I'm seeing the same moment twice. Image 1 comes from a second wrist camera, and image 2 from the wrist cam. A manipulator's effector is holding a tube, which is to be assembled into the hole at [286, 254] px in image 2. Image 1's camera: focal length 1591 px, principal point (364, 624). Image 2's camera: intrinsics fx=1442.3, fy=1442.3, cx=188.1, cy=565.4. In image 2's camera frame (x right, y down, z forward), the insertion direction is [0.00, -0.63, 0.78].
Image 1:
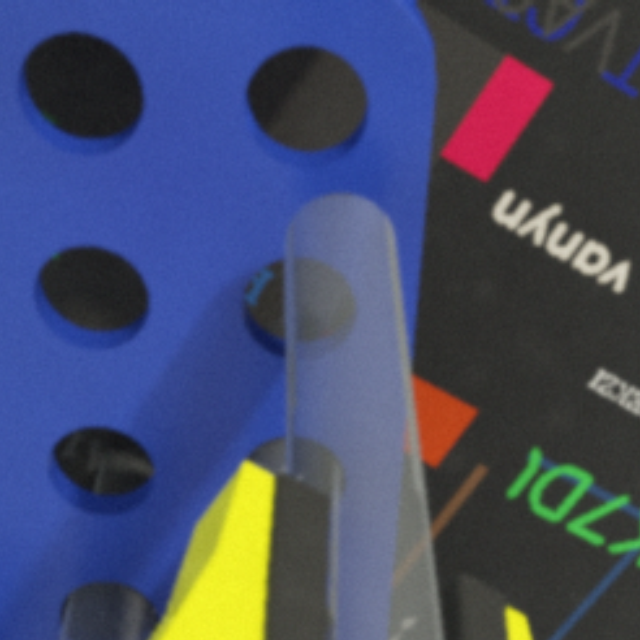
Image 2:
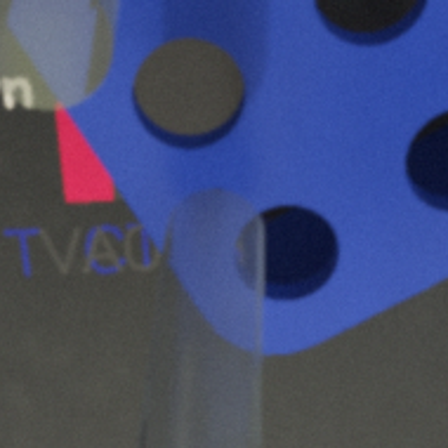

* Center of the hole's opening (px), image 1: (306, 108)
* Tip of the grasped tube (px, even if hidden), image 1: (340, 241)
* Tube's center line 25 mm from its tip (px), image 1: (345, 327)
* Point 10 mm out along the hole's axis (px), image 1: (304, 134)
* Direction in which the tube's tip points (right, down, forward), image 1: [-0.04, -0.65, 0.76]
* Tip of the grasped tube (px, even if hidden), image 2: (214, 232)
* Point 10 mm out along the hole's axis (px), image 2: (289, 281)
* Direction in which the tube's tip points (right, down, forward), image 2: [0.05, -0.63, 0.77]
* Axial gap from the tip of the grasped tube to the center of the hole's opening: 12.1 mm
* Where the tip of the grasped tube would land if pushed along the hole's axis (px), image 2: (213, 200)
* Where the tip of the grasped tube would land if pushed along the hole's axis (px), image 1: (340, 207)
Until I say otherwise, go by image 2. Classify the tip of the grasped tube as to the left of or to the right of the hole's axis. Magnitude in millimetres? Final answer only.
11.9 mm left
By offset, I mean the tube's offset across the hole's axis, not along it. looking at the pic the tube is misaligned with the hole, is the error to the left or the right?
to the left
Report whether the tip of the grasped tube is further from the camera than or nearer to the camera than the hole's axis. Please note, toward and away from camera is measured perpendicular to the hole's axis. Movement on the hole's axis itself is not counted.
Nearer
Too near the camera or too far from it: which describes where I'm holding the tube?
Too near the camera.
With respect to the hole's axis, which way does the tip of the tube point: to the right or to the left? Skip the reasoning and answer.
Right
